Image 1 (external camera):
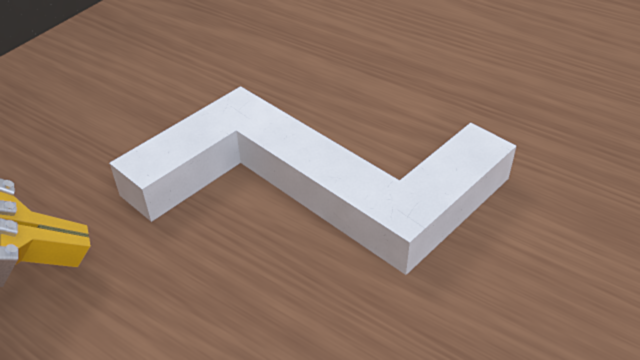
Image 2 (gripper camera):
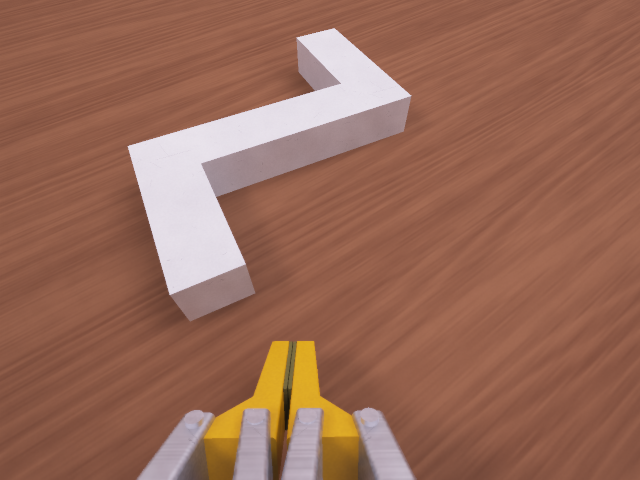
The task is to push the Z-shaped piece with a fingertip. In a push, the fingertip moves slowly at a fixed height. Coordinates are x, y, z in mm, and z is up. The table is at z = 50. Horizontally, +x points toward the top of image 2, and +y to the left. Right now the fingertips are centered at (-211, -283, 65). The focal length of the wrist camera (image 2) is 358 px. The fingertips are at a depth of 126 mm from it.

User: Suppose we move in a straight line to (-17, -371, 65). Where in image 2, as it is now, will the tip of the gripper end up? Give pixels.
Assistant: (438, 65)

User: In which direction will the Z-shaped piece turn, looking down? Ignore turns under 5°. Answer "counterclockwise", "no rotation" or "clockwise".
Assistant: no rotation

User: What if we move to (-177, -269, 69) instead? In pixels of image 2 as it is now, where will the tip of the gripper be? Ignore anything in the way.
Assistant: (261, 271)

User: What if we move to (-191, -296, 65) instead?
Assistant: (330, 306)

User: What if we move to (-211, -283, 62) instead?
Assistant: (294, 362)

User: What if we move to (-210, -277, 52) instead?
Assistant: (281, 367)
